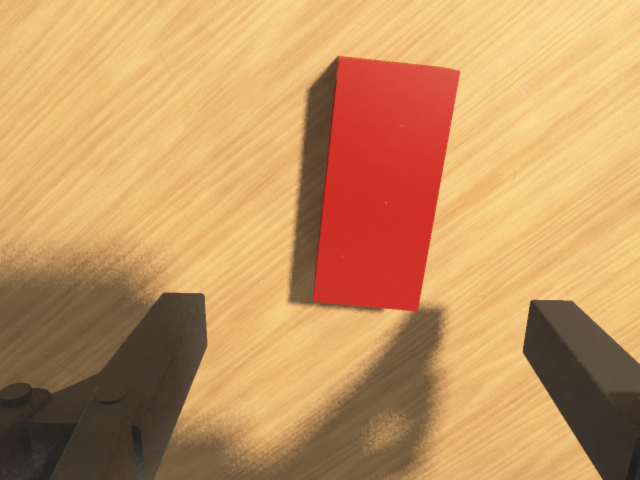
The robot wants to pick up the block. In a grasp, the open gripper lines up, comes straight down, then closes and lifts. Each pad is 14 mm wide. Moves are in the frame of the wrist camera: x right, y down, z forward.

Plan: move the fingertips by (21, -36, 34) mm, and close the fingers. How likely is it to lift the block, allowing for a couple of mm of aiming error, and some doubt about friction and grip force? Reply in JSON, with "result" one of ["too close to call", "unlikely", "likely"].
{"result": "likely"}

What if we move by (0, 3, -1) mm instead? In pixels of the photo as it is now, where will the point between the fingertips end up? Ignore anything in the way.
(366, 338)

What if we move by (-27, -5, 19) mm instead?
(260, 294)

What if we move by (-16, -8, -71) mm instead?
(274, 350)

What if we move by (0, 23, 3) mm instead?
(364, 418)

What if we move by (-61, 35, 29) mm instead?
(144, 430)

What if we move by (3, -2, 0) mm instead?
(378, 314)
